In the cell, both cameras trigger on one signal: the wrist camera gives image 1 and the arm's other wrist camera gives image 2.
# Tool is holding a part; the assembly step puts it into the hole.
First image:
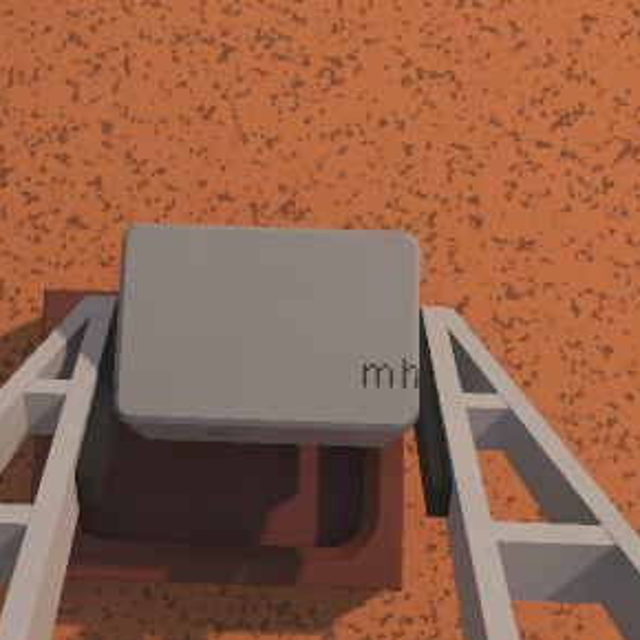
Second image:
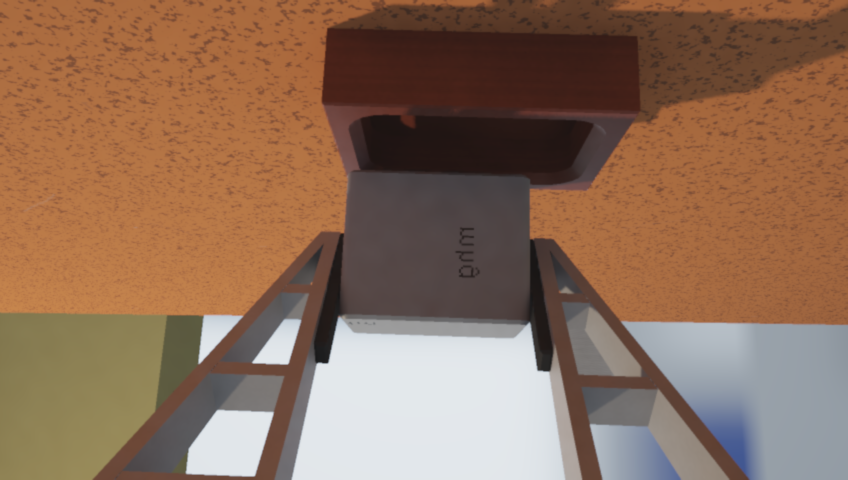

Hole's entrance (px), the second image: (473, 153)
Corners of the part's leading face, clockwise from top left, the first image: (151, 278), (388, 286), (386, 442), (143, 434)
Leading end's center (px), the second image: (438, 190)
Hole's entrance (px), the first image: (218, 435)
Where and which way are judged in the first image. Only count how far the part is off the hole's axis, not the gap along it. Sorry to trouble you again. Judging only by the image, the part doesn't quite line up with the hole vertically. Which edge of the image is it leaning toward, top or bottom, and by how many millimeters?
Top, 10 mm
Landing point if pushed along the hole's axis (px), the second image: (438, 171)
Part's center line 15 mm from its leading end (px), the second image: (435, 261)
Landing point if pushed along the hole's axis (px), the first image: (266, 363)
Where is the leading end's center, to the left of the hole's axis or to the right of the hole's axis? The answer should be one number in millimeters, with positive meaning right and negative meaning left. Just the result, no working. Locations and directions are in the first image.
+7
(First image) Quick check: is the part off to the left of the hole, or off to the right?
It's off to the right.
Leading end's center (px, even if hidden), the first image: (266, 359)
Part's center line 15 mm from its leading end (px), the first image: (267, 342)
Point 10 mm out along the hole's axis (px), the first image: (215, 430)
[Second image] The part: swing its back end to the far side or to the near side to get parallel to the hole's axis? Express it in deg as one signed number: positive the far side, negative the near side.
0.0
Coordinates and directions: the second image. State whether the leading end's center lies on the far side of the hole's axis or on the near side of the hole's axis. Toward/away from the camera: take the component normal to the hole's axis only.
Far side
